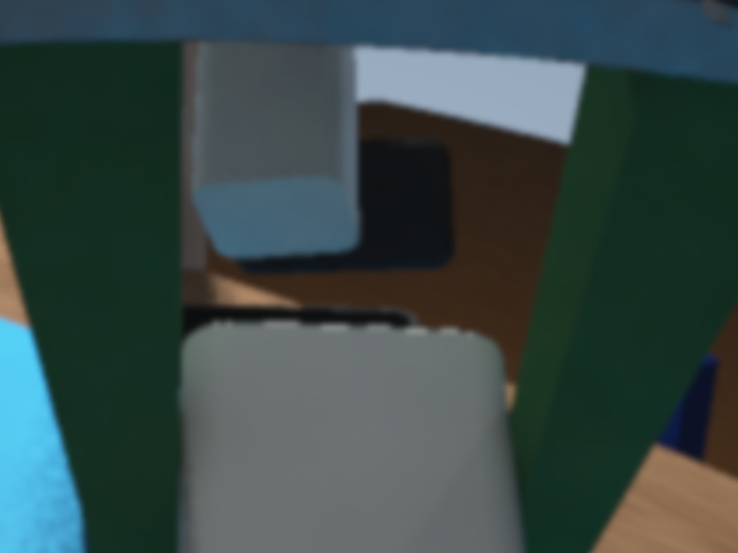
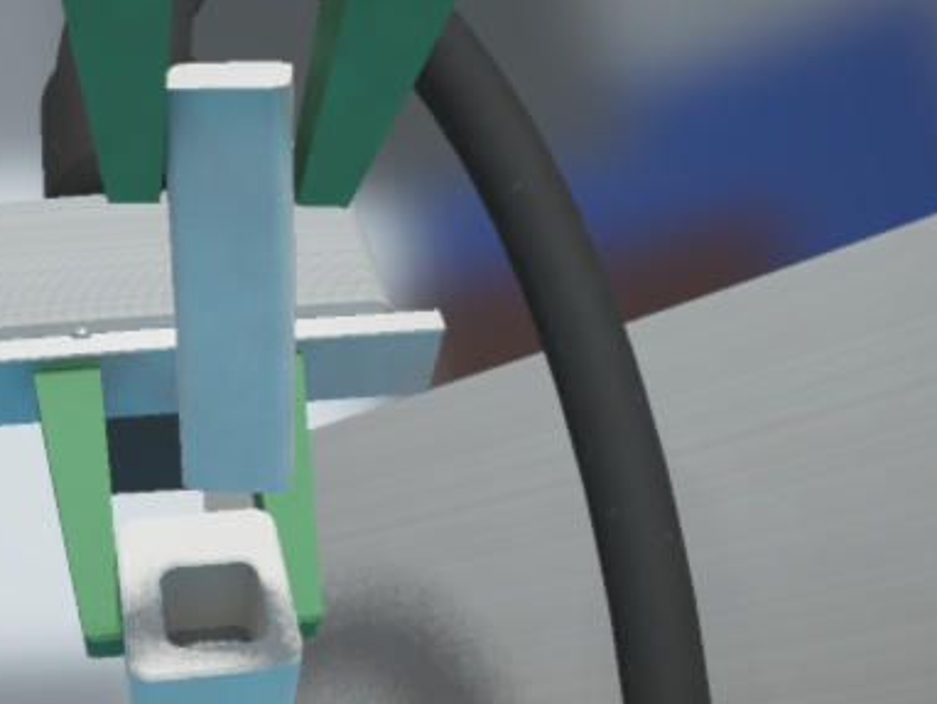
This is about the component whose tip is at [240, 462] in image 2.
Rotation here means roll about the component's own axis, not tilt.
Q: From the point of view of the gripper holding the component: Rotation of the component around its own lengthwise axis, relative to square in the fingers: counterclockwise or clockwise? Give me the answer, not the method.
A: Clockwise
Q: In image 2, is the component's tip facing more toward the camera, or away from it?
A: Away
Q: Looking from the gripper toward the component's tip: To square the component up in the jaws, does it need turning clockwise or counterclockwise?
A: Counterclockwise
